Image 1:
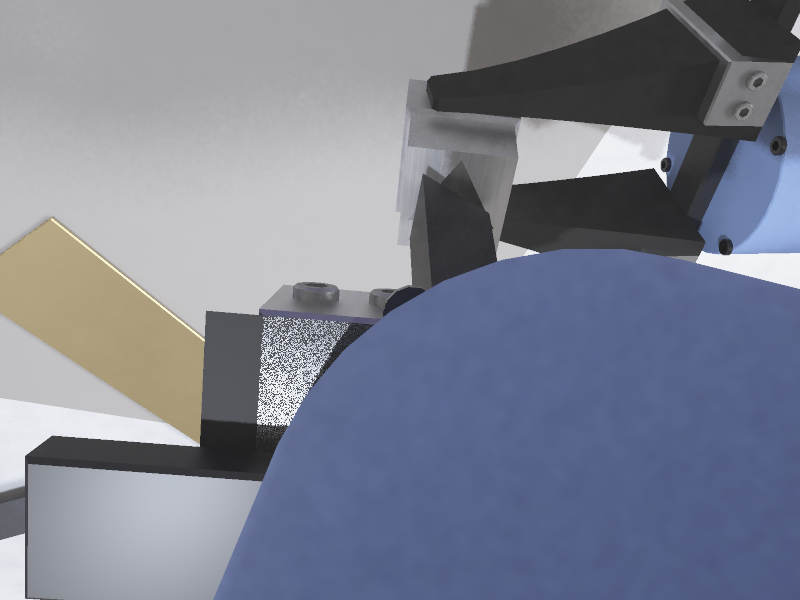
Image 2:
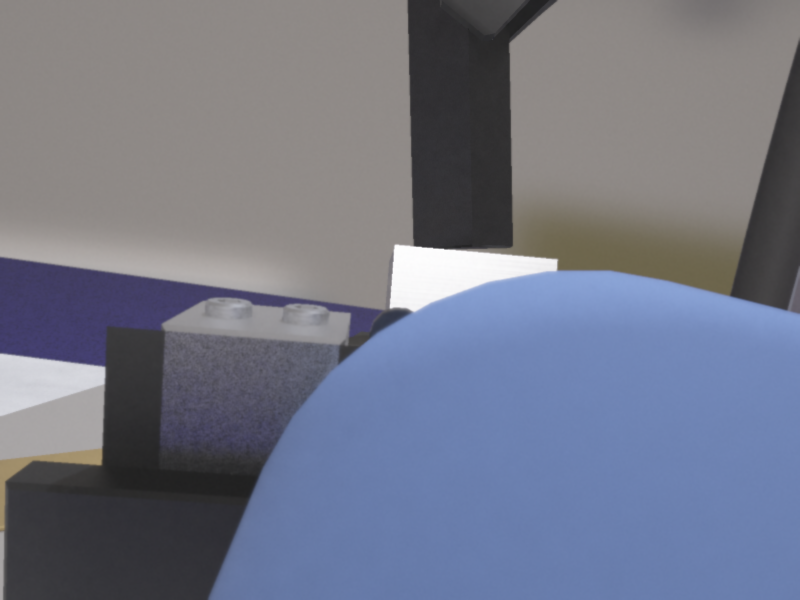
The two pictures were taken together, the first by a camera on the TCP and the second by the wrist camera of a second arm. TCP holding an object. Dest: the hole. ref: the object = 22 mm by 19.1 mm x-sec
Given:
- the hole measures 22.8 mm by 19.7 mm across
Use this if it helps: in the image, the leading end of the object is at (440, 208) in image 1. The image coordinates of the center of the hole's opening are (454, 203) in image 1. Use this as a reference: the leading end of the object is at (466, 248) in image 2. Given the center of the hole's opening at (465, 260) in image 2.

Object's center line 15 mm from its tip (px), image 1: (444, 250)
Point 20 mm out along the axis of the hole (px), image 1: (453, 252)
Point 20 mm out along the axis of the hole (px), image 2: (473, 165)
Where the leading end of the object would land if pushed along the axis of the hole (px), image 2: (465, 262)
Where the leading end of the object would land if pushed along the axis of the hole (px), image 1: (440, 201)

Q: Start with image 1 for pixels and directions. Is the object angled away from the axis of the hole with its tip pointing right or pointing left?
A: Left

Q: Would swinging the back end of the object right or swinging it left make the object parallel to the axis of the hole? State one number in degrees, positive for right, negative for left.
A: -5

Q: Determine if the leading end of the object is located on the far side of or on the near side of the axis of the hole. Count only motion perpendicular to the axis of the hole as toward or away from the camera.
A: Near side

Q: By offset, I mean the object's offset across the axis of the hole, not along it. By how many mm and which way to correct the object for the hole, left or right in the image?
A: 3.5 mm right

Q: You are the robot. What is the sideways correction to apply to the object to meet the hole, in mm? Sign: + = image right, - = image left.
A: +3.5 mm

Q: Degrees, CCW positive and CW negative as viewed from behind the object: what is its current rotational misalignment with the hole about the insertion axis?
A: 27°

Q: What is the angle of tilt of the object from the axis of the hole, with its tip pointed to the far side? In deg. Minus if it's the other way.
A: -7

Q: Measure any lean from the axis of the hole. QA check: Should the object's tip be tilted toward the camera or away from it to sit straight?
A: The tip should be tilted 7° away from the camera.

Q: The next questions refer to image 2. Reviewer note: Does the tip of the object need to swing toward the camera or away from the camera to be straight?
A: The tip needs to swing 7° toward the camera.

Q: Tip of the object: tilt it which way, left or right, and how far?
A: 6° to the left
